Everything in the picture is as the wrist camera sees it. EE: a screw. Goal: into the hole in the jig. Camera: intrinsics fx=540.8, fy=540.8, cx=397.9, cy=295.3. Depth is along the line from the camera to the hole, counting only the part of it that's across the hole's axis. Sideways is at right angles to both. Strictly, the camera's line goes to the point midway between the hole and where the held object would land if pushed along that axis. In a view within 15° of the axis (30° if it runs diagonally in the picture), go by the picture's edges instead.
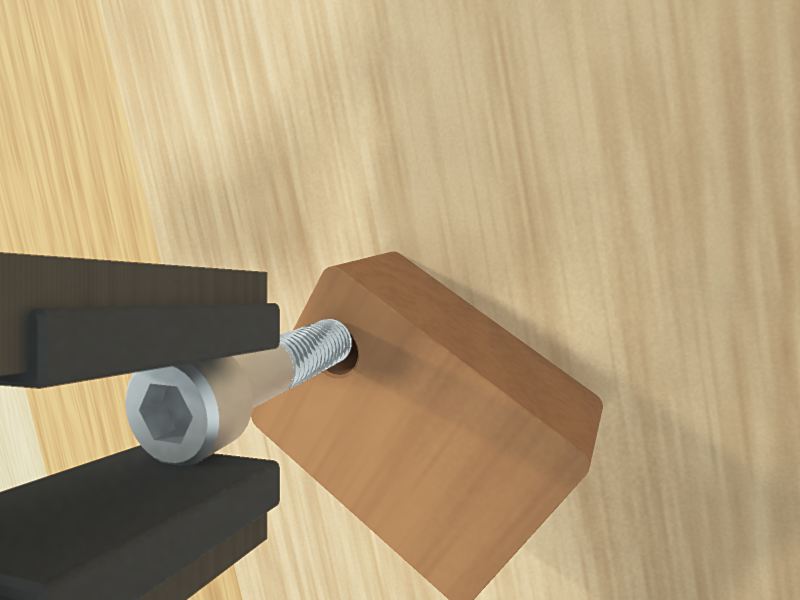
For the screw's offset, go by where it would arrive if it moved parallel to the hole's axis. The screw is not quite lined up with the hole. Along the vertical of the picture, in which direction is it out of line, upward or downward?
Upward
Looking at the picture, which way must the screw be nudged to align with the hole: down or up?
Down
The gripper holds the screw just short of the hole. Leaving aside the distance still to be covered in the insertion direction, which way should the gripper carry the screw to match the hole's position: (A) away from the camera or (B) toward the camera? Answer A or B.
A
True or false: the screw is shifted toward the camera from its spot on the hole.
True
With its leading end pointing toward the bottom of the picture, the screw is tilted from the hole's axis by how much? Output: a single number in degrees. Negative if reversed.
1
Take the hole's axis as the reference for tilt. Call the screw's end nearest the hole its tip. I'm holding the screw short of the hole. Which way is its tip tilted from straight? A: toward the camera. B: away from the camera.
B
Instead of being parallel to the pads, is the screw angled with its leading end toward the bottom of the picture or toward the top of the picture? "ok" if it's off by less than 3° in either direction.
Up
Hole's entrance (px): [334, 351]
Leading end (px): [331, 340]
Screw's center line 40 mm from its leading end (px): [209, 394]
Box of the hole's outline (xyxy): [312, 326, 356, 375]
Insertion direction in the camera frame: [0.42, -0.18, 0.89]
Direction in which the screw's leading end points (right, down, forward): [0.33, -0.12, 0.93]
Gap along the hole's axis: 0.0019 m
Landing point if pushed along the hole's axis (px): [336, 338]
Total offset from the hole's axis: 0.0031 m
